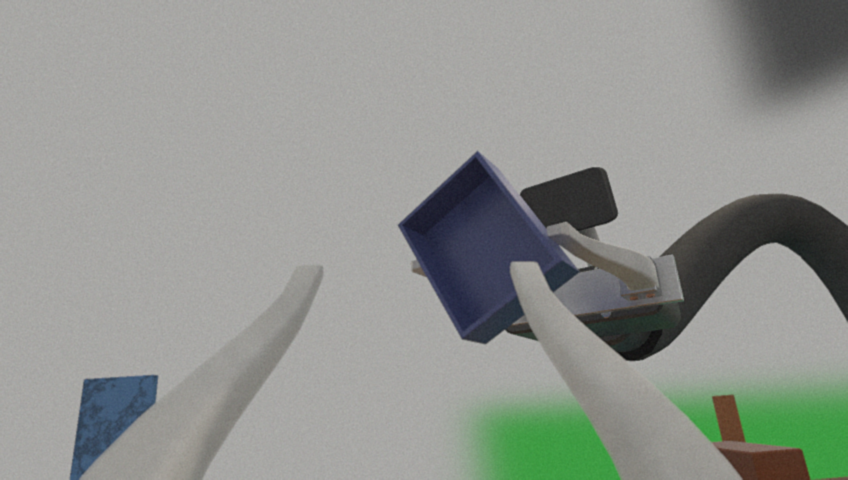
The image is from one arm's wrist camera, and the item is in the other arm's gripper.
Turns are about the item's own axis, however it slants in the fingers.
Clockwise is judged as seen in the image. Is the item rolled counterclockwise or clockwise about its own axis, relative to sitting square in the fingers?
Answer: counterclockwise
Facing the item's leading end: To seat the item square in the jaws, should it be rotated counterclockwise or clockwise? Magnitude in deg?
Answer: clockwise, 28°
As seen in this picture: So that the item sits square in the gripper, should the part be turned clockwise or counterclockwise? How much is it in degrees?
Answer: clockwise, 28°
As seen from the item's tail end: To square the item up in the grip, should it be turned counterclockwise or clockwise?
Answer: counterclockwise
